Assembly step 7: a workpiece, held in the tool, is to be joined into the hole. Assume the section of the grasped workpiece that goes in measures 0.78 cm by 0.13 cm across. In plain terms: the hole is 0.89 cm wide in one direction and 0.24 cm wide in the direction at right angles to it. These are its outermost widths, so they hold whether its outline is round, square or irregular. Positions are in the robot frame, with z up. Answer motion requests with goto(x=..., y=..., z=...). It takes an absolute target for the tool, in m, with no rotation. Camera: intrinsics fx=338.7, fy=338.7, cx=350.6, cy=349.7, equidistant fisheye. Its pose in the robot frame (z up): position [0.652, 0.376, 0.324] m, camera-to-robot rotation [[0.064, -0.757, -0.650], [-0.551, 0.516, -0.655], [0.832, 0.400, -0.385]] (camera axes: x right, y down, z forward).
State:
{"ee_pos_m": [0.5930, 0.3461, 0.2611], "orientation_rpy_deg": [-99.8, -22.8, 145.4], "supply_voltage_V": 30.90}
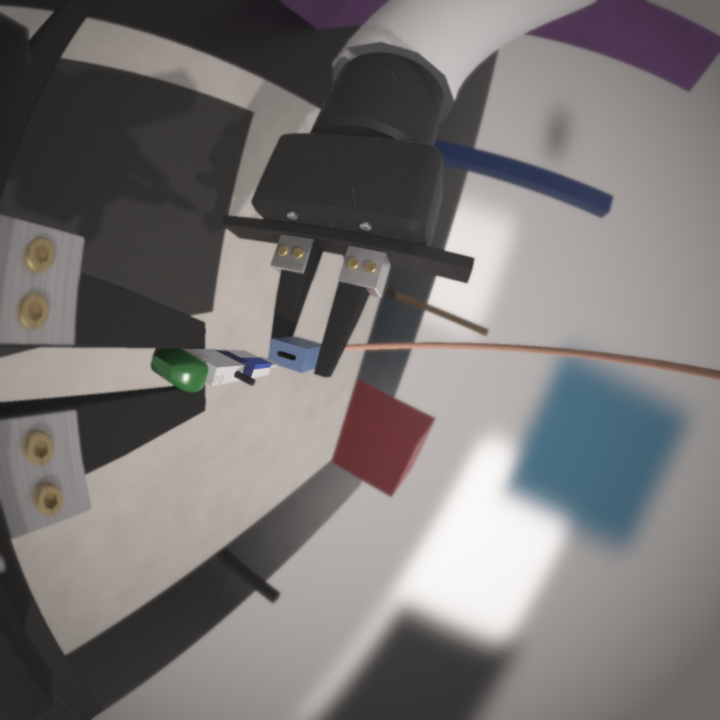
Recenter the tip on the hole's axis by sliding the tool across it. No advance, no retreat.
goto(x=0.5937, y=0.3458, z=0.2601)
